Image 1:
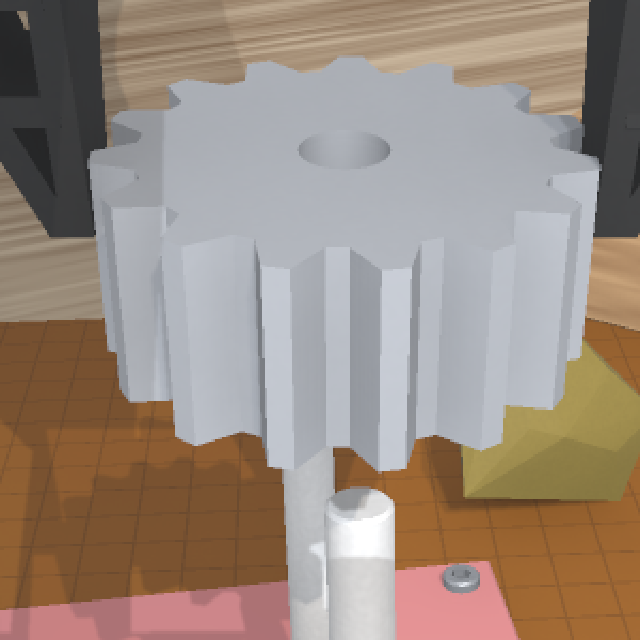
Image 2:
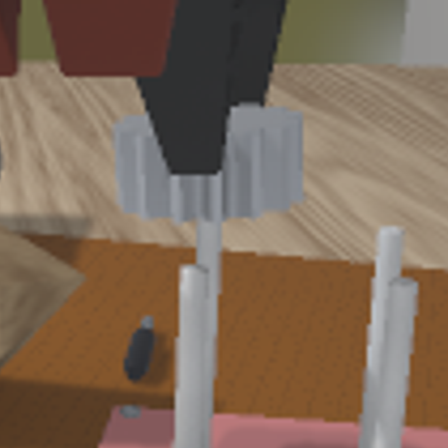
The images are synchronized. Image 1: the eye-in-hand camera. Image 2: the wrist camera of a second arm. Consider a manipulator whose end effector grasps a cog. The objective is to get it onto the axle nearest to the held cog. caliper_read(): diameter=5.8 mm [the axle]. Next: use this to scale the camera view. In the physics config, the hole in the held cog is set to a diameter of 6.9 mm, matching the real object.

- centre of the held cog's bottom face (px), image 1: (344, 335)
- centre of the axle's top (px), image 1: (358, 503)
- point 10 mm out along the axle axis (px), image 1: (356, 397)
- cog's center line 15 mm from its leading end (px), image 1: (344, 160)
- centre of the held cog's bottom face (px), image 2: (210, 199)
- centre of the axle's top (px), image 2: (195, 268)
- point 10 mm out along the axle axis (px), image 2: (197, 220)
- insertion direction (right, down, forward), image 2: [-0.03, 0.94, 0.35]
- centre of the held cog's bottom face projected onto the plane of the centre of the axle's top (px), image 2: (207, 268)
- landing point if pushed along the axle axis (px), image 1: (348, 488)

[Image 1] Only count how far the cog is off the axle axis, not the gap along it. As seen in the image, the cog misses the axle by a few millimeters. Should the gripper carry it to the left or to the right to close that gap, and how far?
To the right, 0.8 mm

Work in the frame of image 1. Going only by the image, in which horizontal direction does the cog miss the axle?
Leftward

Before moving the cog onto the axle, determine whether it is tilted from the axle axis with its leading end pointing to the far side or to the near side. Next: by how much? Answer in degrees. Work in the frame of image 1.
far side, 4.7 deg

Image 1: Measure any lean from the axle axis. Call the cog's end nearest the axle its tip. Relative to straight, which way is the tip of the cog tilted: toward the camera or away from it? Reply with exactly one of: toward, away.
away

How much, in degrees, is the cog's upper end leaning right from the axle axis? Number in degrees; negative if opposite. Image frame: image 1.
1.4

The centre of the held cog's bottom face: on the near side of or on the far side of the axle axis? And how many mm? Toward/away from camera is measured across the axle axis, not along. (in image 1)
far side, 2.4 mm

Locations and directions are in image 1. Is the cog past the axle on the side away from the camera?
Yes

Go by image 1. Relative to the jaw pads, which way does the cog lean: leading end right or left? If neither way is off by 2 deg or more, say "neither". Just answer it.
neither
